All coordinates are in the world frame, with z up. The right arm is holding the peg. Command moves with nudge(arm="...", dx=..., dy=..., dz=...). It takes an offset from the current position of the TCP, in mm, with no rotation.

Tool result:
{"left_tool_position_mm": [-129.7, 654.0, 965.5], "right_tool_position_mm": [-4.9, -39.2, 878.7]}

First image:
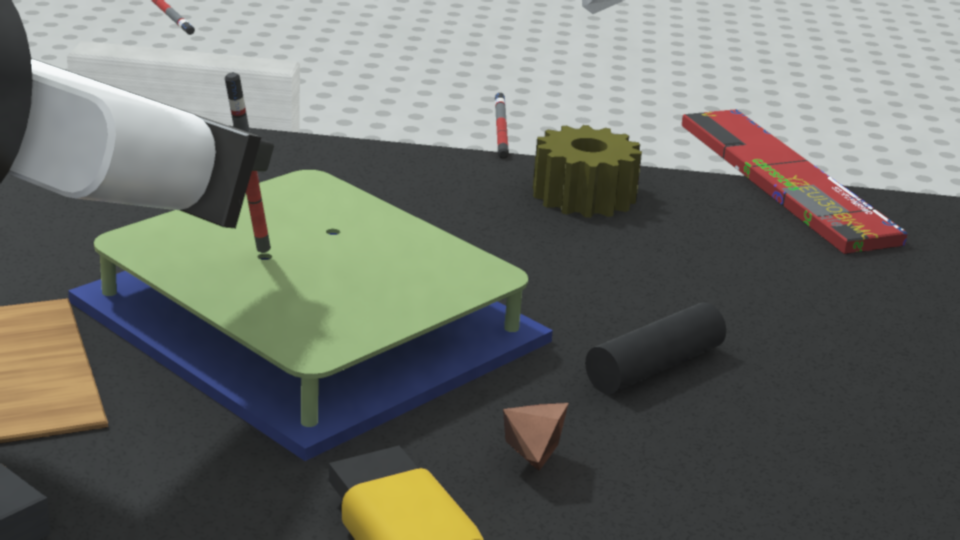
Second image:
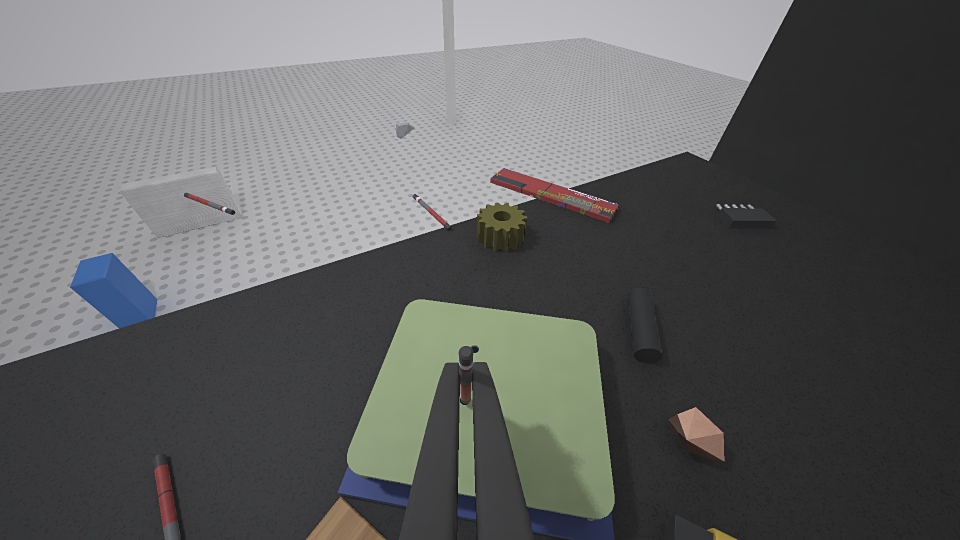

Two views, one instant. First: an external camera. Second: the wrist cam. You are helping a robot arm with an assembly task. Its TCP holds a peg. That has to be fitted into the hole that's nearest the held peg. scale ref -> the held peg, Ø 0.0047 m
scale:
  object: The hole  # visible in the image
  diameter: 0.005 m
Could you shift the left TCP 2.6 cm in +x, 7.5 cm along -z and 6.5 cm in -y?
nudge(arm="left", dx=26.0, dy=-65.0, dz=-75.0)
